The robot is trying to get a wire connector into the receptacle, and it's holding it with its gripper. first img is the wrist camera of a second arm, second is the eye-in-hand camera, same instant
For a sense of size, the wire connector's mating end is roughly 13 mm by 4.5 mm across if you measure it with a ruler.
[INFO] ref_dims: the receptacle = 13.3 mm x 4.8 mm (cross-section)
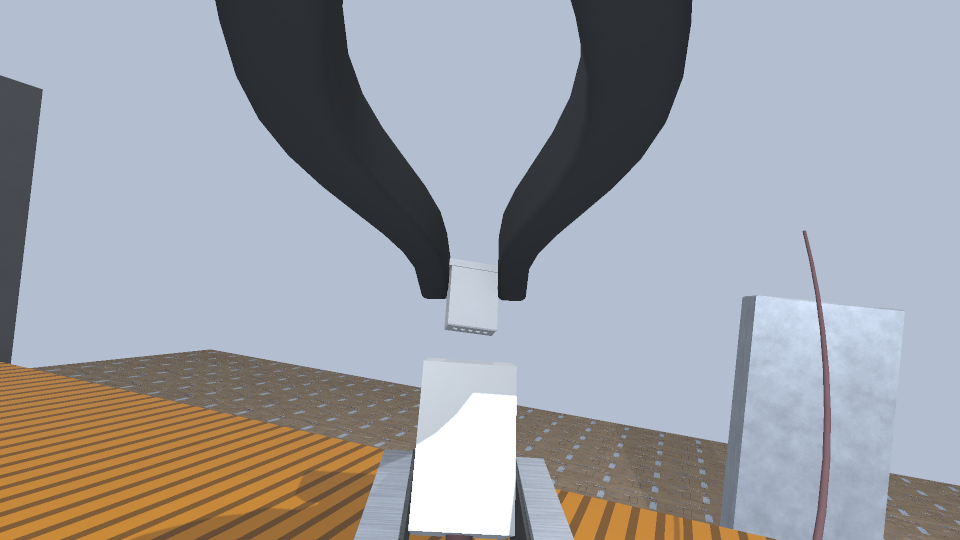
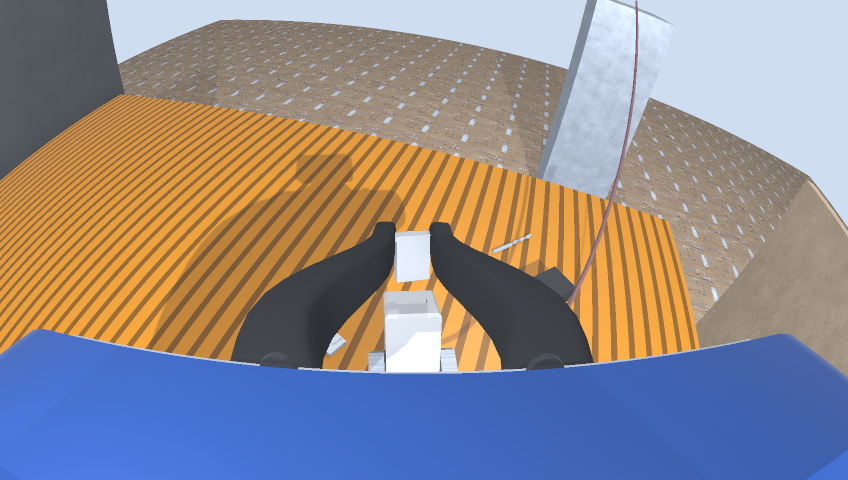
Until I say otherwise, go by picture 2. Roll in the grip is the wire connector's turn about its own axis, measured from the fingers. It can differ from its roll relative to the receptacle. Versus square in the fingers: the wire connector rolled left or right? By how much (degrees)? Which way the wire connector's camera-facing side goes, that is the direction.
right, 16°

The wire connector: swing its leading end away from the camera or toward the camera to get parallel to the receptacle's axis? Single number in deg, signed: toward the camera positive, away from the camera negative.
1

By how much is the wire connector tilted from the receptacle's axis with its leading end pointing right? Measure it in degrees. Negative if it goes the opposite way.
0

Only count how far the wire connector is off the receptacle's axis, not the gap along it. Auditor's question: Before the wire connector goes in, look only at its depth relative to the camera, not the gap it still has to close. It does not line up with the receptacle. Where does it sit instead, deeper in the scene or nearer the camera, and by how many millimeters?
Nearer the camera, 2.5 mm

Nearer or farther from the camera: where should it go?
farther

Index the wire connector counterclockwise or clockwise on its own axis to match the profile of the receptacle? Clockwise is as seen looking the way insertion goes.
clockwise

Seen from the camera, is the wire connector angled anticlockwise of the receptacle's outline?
Yes

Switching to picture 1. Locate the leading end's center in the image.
(470, 330)

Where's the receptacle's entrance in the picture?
(467, 373)

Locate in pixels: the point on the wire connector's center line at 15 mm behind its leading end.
(473, 278)

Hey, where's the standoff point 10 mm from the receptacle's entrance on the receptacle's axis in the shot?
(469, 336)

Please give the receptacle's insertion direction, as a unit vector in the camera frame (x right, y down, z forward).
[-0.04, 0.89, -0.46]

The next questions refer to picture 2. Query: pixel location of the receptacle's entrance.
(410, 301)

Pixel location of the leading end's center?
(411, 279)

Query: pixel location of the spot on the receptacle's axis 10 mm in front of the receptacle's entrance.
(411, 278)

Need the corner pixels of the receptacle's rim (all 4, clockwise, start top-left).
(394, 298), (426, 297), (427, 303), (394, 304)

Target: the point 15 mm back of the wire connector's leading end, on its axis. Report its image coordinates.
(412, 243)

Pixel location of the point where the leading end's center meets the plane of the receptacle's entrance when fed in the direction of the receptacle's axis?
(411, 303)

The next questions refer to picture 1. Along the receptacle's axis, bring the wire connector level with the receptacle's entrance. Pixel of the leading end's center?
(468, 370)

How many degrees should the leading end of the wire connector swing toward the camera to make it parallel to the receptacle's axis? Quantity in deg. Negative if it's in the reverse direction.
1
